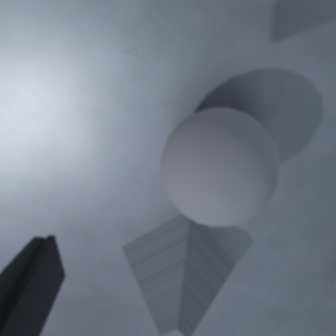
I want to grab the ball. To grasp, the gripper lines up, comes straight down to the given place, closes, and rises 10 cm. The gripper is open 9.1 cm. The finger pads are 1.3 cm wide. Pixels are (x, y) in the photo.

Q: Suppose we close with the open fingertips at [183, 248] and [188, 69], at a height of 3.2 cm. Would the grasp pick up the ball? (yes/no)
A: yes
